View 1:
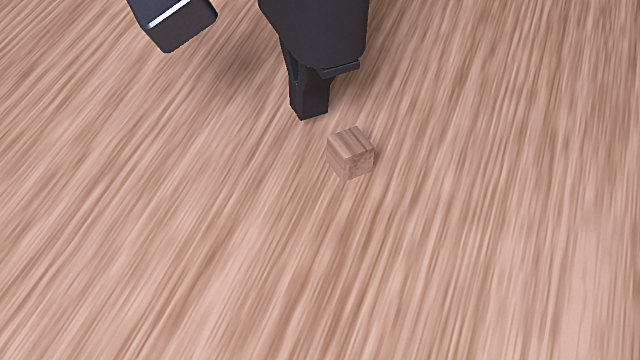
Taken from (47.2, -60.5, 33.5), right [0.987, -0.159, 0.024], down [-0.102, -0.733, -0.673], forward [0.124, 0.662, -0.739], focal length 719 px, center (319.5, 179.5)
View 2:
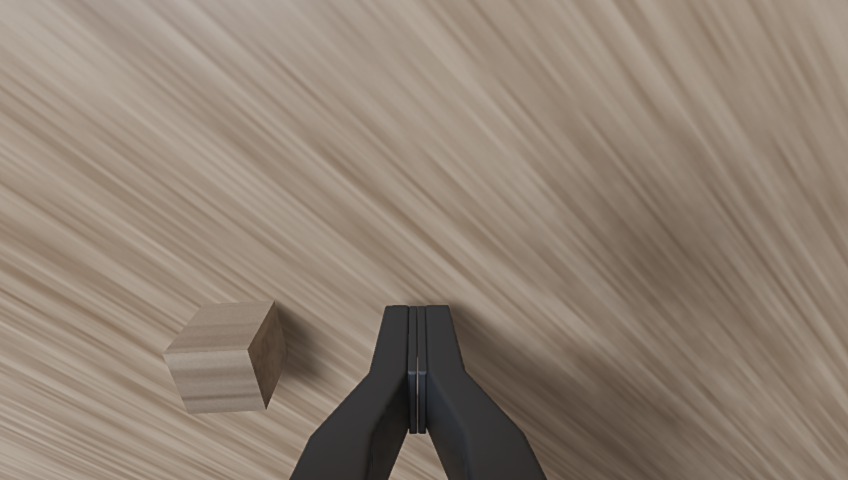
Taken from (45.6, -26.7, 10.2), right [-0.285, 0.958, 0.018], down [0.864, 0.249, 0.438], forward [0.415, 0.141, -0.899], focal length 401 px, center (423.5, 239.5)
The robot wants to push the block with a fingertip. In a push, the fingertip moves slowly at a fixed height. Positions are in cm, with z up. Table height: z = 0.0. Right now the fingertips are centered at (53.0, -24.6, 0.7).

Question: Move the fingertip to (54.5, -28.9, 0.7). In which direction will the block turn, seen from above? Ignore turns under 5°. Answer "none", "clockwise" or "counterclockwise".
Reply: none

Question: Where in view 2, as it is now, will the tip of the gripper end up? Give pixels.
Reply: (264, 342)
